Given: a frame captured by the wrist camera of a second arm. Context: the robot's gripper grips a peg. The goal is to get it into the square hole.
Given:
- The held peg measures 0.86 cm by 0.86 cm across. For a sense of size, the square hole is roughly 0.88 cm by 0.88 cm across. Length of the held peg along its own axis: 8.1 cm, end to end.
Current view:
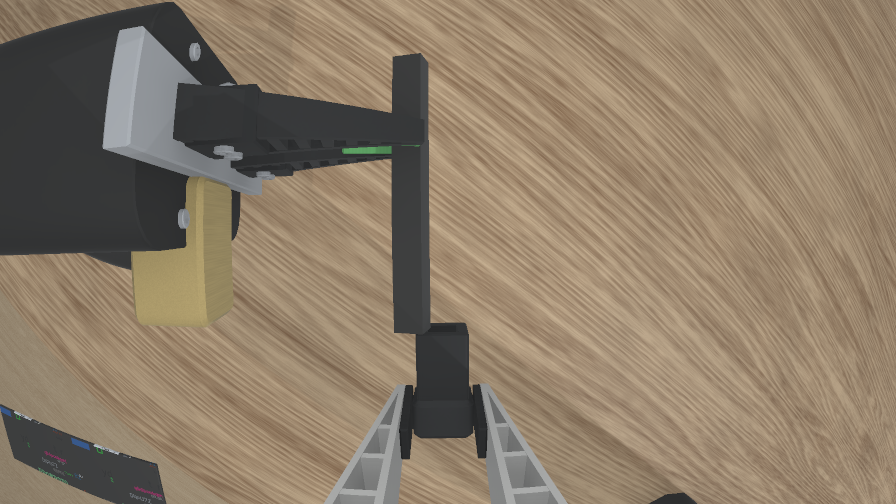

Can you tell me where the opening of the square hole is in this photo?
[442, 328]
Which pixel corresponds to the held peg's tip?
[412, 330]
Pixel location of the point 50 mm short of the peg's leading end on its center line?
[410, 158]
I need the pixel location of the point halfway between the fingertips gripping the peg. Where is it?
[417, 139]
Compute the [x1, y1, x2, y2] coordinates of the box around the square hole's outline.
[426, 324, 457, 331]
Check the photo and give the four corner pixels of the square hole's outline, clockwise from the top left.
[427, 324], [456, 324], [457, 331], [426, 331]
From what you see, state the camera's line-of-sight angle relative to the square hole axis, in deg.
76 deg
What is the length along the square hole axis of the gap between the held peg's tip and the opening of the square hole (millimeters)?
0 mm
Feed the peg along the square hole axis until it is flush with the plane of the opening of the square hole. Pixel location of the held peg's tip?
[412, 330]
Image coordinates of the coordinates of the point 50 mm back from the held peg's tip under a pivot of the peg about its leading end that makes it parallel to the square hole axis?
[410, 158]
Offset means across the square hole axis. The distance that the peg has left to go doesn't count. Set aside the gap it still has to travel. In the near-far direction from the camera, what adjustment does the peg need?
Move it farther from the camera.
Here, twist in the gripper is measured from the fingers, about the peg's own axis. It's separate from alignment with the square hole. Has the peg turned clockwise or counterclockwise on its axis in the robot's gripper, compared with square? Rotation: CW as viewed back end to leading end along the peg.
Clockwise
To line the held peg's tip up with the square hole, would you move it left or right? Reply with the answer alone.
Right
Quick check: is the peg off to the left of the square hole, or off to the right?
It's off to the left.
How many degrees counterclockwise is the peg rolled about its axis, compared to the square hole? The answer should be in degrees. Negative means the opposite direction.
-14
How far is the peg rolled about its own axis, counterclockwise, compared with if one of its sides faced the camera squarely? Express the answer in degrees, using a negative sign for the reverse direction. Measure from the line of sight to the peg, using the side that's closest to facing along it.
-18
